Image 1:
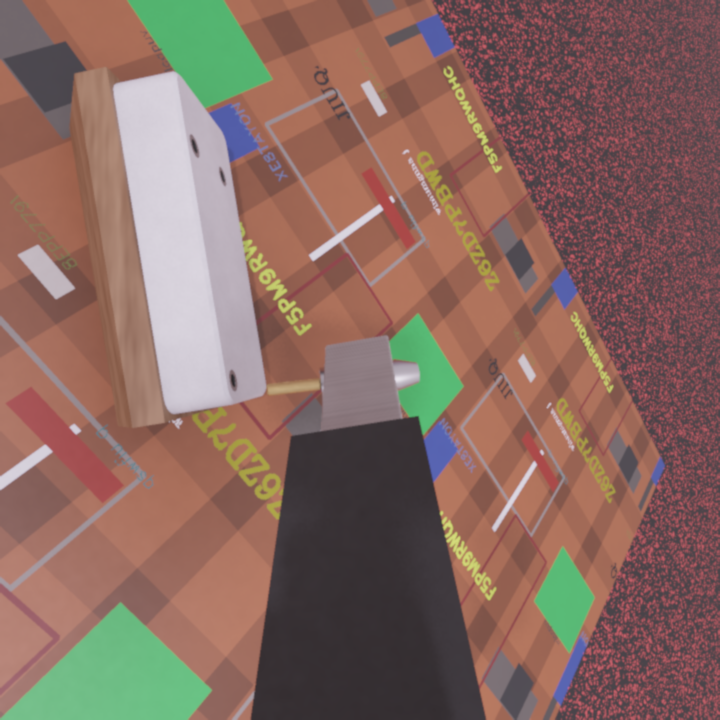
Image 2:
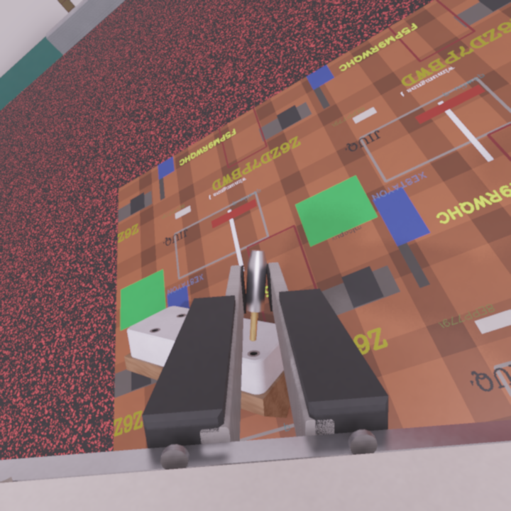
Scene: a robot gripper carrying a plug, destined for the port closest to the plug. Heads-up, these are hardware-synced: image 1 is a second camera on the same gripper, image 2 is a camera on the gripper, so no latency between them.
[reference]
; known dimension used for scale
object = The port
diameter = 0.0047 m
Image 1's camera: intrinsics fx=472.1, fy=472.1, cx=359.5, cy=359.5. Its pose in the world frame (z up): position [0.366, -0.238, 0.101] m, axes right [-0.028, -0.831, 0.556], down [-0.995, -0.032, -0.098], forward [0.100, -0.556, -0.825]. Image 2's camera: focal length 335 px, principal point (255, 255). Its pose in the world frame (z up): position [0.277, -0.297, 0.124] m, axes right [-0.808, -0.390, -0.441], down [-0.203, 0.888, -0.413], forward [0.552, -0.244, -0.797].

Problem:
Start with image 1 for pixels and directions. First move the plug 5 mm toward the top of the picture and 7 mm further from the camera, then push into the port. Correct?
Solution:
Not yet. Swing the plug's back end 3° toward the top of the picture and 10° nearer to the camera, pivoting on its tip. Then make that move, and push it straight in.
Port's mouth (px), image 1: (233, 380)
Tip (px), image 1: (266, 390)
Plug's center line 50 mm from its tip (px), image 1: (414, 372)
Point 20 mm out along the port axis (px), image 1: (289, 371)
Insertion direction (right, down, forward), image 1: [-0.98, 0.16, 0.06]
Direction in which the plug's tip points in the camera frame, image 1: [-0.99, 0.11, -0.10]
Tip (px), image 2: (252, 340)
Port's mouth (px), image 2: (253, 353)
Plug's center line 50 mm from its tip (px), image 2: (257, 252)
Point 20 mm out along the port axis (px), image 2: (251, 322)
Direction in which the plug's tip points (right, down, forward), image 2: [-0.06, 0.99, 0.12]
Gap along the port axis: 13 mm
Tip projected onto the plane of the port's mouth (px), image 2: (254, 361)
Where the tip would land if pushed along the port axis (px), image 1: (228, 396)
